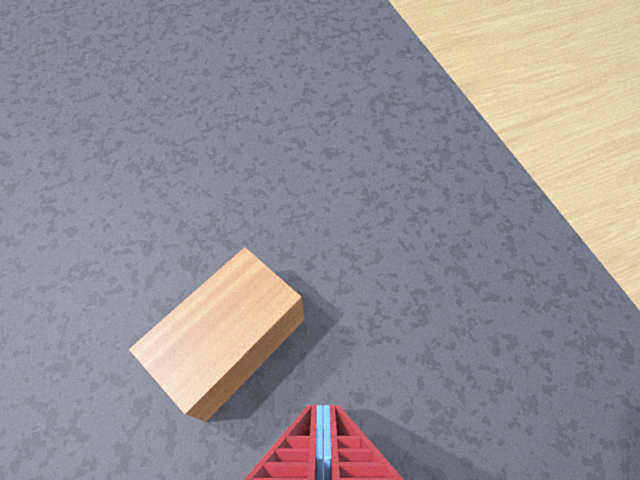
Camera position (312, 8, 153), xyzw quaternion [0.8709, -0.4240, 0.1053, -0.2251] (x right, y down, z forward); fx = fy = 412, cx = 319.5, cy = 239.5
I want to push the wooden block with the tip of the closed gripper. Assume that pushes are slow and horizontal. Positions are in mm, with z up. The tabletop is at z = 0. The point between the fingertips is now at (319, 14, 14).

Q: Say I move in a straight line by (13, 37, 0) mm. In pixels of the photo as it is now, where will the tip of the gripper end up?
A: (263, 325)

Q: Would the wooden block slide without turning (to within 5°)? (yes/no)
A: no
